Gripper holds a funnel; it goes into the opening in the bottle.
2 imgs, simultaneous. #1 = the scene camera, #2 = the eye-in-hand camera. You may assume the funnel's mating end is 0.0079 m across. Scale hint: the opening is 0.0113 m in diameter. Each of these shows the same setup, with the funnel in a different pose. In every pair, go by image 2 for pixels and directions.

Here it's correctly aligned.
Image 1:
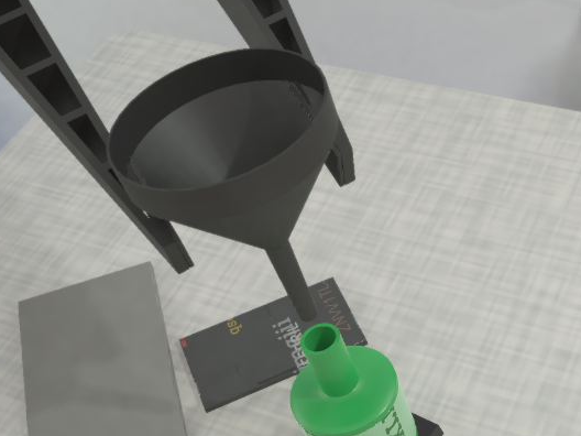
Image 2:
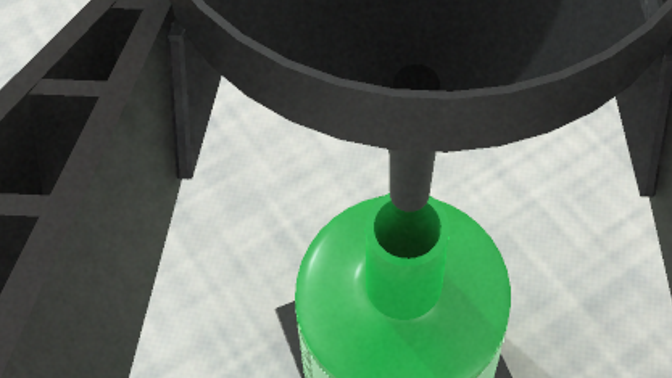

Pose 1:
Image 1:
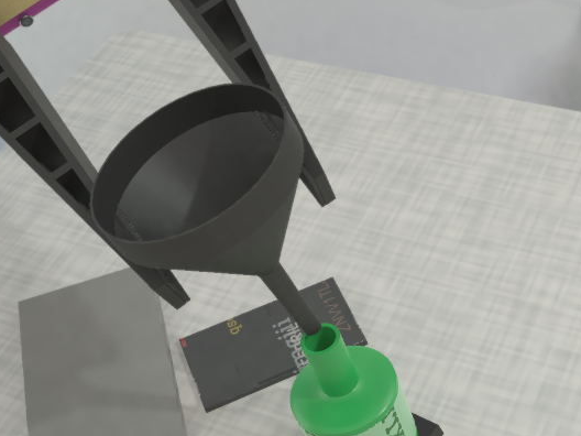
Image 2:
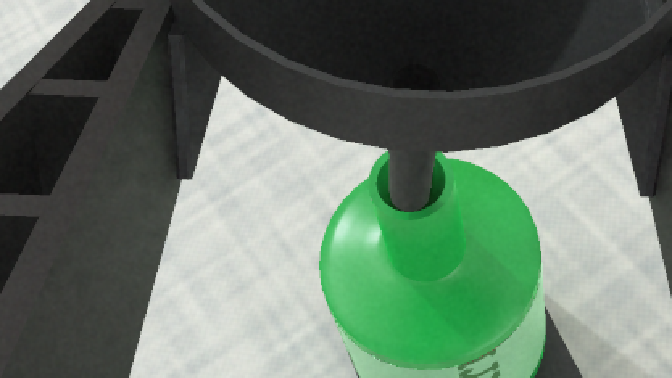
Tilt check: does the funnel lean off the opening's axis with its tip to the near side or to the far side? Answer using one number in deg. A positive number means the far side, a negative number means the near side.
3
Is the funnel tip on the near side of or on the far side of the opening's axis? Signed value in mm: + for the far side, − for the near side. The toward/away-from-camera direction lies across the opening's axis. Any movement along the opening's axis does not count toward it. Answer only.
-3.6
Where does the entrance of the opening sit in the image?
(411, 180)
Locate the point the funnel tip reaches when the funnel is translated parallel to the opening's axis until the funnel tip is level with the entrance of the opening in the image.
(411, 200)
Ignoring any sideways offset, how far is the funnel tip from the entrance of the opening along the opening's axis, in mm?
2.5 mm

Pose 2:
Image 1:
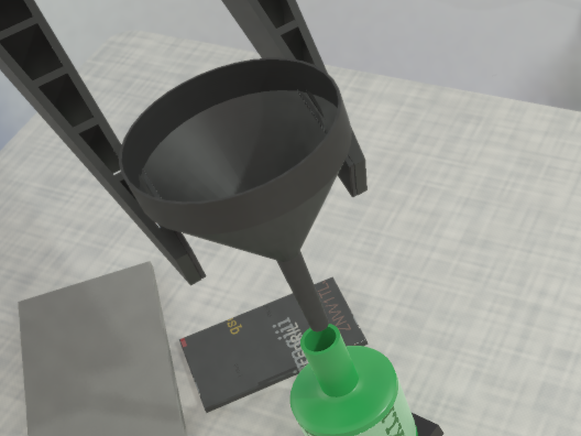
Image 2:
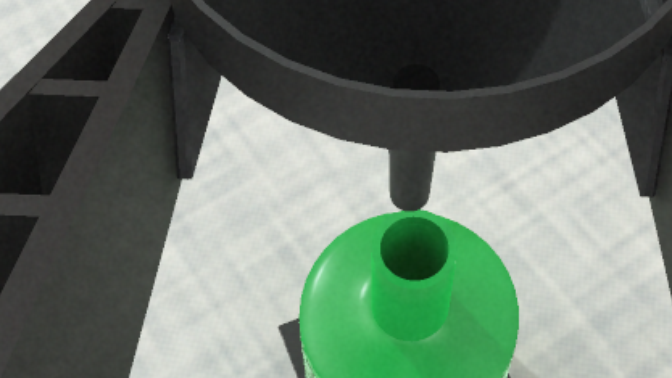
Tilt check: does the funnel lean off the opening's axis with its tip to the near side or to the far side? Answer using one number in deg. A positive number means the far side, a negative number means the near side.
0
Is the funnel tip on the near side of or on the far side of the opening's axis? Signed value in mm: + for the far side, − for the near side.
4.5
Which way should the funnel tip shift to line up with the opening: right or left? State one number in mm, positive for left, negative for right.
-1.4
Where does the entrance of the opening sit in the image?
(414, 248)
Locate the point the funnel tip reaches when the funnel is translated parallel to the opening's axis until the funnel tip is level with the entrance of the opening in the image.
(407, 222)
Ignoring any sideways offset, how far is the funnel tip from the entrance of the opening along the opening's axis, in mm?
10.7 mm

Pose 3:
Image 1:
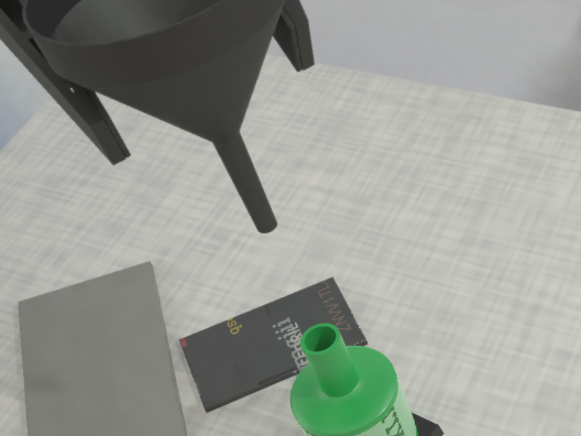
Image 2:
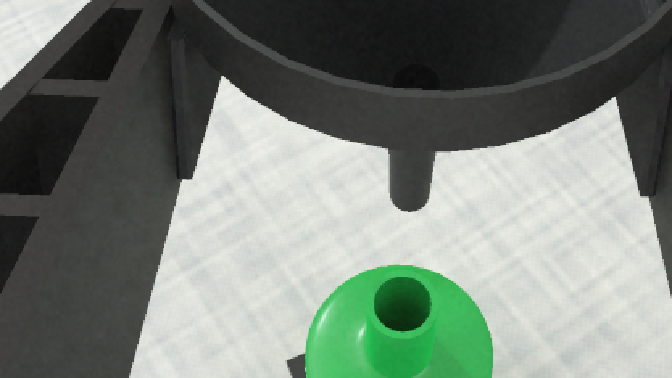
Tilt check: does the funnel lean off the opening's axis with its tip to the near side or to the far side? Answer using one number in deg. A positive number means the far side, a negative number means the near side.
0
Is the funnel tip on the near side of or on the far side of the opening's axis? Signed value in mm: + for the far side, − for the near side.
-1.7
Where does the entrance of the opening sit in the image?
(402, 303)
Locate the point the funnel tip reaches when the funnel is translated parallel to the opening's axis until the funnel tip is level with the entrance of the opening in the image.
(402, 312)
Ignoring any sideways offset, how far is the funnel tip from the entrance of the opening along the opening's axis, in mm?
50.8 mm
